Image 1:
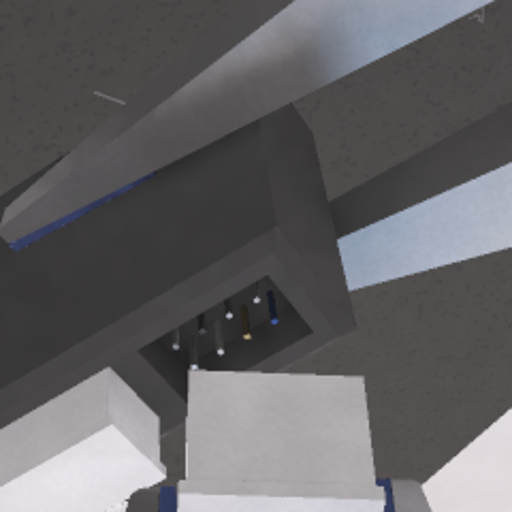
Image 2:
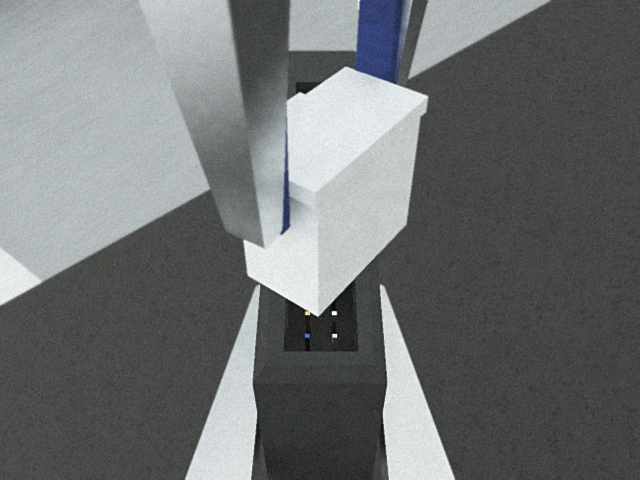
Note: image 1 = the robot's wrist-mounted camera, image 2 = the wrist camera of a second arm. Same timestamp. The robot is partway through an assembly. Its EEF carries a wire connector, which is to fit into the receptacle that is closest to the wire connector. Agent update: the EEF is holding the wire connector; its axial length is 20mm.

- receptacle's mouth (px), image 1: (225, 341)
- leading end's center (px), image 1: (273, 406)
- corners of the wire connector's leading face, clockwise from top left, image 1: (189, 368), (363, 375), (352, 443), (186, 437)
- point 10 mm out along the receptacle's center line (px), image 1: (230, 391)
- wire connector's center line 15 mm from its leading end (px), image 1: (276, 501)
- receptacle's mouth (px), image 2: (320, 296)
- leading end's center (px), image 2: (330, 250)
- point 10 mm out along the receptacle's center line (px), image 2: (321, 256)
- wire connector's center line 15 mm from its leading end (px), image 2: (331, 156)
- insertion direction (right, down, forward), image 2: [0.00, 0.66, 0.75]
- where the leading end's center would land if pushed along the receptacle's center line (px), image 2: (328, 329)
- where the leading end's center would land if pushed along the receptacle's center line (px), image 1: (260, 312)
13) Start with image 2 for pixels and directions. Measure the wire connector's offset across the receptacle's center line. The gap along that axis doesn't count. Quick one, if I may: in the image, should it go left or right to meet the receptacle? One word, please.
left
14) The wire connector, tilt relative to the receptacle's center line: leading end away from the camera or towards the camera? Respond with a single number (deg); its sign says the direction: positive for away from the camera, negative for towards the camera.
-4
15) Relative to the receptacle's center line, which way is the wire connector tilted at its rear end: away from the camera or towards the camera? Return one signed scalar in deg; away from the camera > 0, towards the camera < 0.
4
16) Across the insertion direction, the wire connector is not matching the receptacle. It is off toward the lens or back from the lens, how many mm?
Toward the lens, 6.1 mm.
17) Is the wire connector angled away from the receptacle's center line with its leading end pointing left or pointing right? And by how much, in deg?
0 degrees
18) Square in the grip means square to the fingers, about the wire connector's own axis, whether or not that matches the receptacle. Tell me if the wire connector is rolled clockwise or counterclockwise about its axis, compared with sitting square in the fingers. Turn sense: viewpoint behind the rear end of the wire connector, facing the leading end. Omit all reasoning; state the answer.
clockwise
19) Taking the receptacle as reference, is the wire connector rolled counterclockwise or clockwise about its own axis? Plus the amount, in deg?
clockwise, 37 degrees
